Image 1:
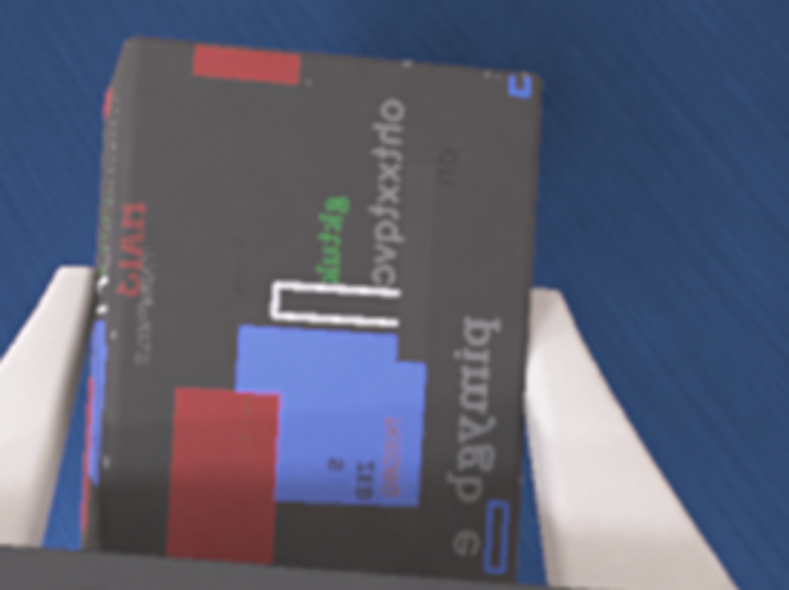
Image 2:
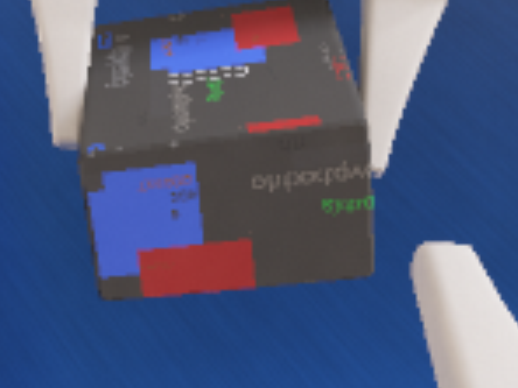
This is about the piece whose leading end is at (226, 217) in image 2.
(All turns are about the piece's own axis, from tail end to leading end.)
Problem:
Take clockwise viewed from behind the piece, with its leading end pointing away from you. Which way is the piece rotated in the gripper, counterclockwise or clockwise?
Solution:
Clockwise
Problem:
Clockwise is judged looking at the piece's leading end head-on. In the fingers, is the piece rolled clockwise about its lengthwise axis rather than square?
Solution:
No
